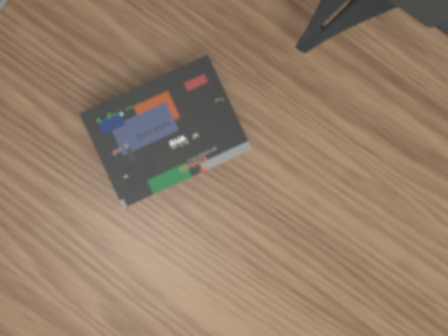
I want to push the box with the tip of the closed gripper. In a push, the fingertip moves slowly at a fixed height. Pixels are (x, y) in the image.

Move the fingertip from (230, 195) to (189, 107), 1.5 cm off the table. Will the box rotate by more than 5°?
Yes

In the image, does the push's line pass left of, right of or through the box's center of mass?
Right of it

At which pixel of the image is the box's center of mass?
(163, 132)
